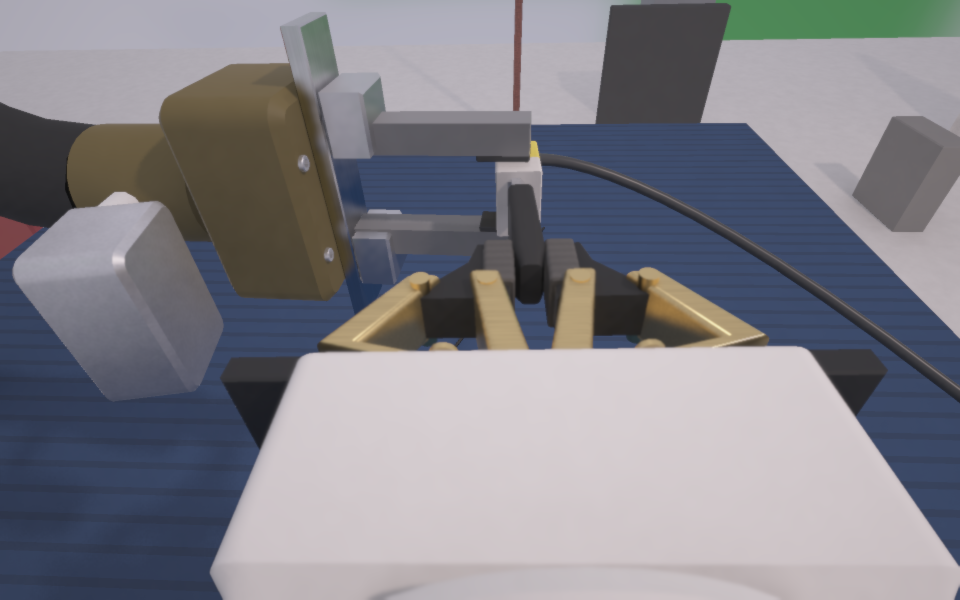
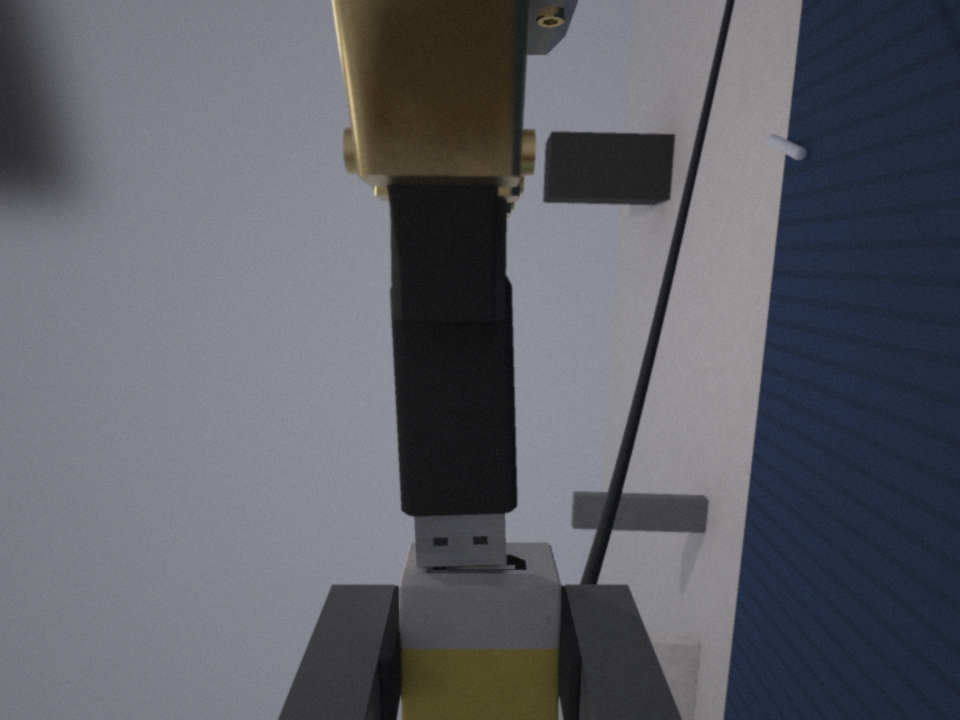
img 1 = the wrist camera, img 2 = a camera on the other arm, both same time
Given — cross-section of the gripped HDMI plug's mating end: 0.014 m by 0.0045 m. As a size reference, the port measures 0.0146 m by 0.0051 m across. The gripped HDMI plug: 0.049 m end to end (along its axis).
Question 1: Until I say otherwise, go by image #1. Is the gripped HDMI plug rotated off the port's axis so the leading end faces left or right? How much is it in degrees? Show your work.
Leading end at [518, 197]
30 mm back along its center line: [525, 245]
If it were straight, that would be at [523, 248]
The difference has a component of 2.2 px right
At about 3.62 px/mm, that's 2.2 / 3.62 = 0.6 mm
Its tail end leans asin(0.6 / 30) = 1° that way, so its leading end points left
Answer: 1 deg left

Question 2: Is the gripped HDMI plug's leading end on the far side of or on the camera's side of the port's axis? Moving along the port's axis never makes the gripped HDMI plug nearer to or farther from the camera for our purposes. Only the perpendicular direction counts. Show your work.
Image #1: leading end at [518, 197], port at [518, 205]
Image #2: leading end at [462, 560], port at [479, 562]
Let g be the gap along the axis, d the offset away from image #1's camera, and s the offset to the right in image #1
s ≈ 0.2 mm
In image #1 it looks -2.3 mm out along the axis: 0.47 g + 0.88 d = -2.3
In image #2 it looks 0.3 mm out along the axis: 0.89 g + 0.04 d + 0.46 s = 0.3
Solving: g = 0.4 mm, d = -2.8 mm
Answer: Camera's side

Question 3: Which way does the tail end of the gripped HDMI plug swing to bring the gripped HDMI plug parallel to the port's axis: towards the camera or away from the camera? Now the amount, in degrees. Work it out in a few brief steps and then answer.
Leading end at [518, 197]
30 mm back along its center line: [525, 245]
If it were straight, that would be at [523, 248]
The difference has a component of 2.8 px towards the camera
At about 3.04 px/mm, that's 2.8 / 3.04 = 0.9 mm
Its tail end leans asin(0.9 / 30) = 2° that way, so its leading end points away from the camera
Answer: 2 deg away

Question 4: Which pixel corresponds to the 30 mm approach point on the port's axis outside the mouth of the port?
[523, 255]

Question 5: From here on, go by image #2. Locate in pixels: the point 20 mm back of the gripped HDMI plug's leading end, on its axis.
[457, 438]

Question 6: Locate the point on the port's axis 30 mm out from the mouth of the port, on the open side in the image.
[479, 377]

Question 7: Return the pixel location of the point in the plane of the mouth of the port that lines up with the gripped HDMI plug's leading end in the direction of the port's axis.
[462, 562]

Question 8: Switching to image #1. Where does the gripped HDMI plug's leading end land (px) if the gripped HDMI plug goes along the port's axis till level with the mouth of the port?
[518, 197]

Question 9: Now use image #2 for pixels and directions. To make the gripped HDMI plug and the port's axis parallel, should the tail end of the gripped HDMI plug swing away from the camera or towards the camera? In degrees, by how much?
1 deg towards
